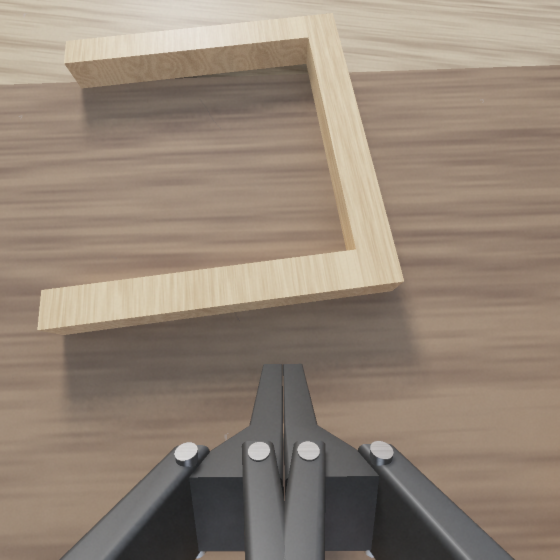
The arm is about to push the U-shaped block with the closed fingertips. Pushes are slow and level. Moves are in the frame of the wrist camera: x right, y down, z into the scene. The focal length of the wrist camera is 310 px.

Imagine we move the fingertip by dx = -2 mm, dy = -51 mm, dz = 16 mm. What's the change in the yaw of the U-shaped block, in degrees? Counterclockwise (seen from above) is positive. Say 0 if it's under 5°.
0

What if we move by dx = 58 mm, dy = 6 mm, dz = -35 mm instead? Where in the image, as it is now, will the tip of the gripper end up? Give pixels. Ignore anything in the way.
(546, 476)

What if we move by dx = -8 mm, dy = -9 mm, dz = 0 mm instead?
(257, 364)
